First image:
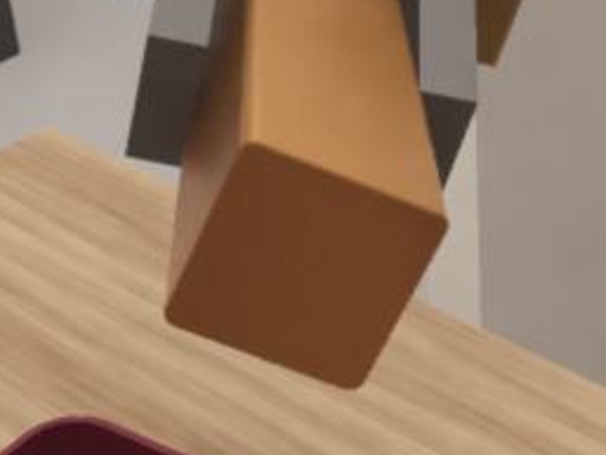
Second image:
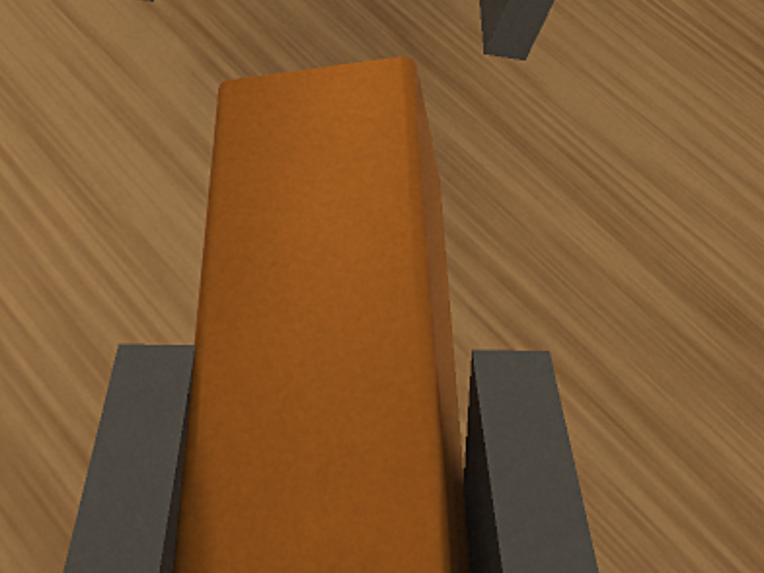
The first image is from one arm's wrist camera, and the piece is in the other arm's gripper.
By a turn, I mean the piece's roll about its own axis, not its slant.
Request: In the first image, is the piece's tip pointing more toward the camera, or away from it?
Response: Toward

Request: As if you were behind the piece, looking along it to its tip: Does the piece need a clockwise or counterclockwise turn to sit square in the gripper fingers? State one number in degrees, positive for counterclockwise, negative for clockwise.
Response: -11.0
